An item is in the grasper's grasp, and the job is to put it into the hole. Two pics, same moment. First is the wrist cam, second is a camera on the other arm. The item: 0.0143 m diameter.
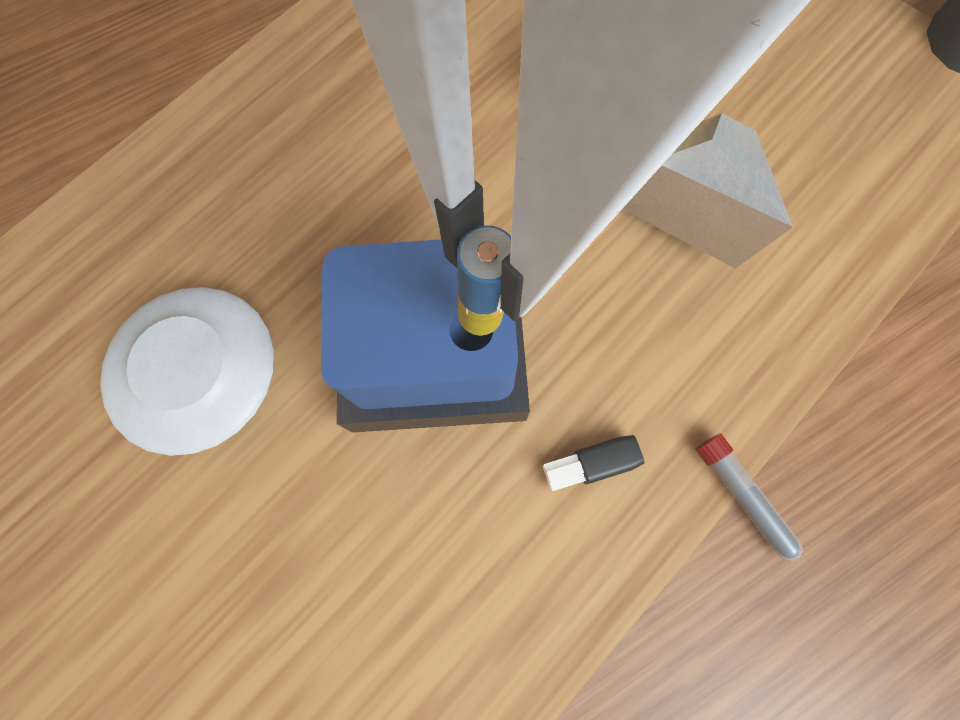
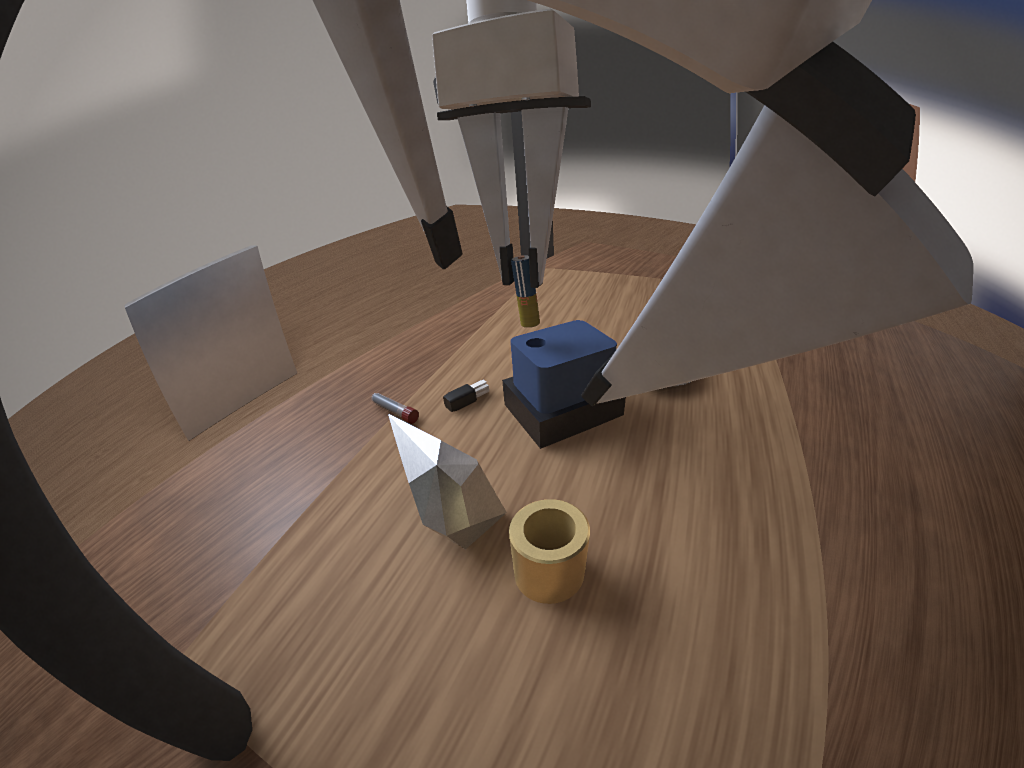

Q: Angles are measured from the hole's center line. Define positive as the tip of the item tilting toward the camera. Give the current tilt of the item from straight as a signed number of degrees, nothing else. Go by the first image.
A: -4
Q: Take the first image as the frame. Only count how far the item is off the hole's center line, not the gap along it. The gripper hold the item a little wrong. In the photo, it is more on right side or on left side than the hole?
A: Right side
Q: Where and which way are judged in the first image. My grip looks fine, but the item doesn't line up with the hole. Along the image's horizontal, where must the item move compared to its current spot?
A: To the left of it.
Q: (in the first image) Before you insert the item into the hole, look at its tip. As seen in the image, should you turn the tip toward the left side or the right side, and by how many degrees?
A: The right side, 3 degrees
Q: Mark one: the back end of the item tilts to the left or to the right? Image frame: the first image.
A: right
